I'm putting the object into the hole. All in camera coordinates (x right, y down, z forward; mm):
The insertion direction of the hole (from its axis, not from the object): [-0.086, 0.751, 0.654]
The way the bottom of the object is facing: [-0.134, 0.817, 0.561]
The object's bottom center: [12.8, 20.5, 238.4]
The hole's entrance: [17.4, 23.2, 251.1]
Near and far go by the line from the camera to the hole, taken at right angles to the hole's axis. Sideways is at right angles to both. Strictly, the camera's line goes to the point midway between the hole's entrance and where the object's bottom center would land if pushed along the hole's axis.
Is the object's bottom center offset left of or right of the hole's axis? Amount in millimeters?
left, 4.1 mm
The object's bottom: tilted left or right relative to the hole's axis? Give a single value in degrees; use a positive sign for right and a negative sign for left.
-2
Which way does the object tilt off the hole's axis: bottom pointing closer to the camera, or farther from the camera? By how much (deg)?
closer, 7°
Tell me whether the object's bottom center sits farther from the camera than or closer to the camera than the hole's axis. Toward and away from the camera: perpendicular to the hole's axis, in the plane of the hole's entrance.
closer
